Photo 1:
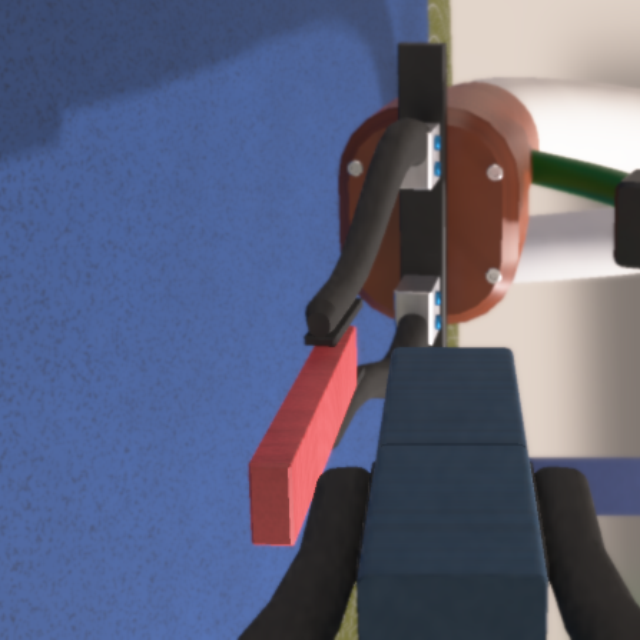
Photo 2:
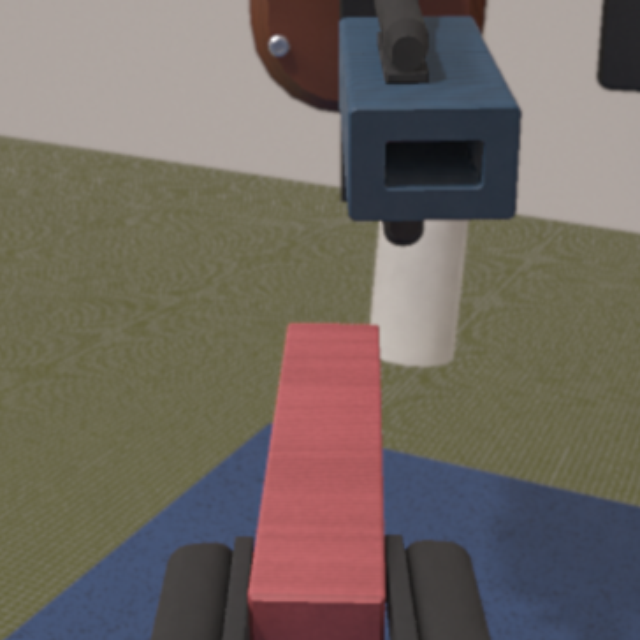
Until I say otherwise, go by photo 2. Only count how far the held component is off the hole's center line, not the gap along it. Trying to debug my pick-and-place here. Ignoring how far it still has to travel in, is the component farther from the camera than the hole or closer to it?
Farther

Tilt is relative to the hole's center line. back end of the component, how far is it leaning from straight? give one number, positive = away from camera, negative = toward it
-3°

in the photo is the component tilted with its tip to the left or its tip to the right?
right

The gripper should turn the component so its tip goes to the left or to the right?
So the tip goes to the left.

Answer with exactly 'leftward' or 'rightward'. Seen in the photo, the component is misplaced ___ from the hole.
leftward
